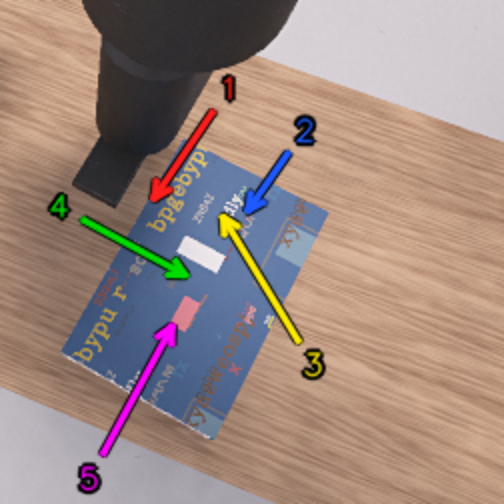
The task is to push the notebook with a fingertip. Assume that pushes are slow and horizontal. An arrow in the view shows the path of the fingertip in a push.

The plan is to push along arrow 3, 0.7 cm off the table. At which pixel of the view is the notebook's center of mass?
(196, 282)

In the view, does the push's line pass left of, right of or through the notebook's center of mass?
Right of it

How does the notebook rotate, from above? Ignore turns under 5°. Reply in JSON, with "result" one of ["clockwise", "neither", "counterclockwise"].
{"result": "counterclockwise"}
